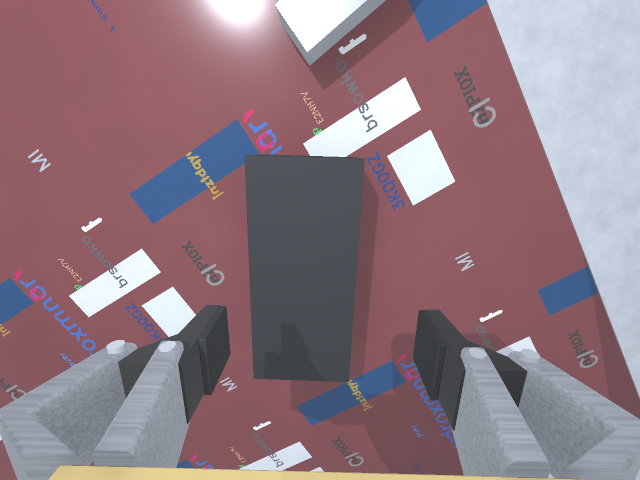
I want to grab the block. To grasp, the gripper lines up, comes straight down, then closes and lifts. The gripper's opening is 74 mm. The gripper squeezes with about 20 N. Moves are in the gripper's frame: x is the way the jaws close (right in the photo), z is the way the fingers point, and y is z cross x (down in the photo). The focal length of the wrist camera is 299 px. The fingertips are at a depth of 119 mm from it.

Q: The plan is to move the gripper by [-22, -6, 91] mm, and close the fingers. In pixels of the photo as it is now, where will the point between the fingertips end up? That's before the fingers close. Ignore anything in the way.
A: [291, 246]

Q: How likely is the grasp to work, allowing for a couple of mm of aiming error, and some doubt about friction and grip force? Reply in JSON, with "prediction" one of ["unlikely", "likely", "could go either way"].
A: {"prediction": "unlikely"}

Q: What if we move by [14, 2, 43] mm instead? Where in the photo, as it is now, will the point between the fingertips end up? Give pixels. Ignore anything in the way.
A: [348, 289]

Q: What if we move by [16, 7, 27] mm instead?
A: [355, 313]

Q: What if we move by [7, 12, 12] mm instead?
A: [337, 339]

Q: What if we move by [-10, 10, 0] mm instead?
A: [296, 352]
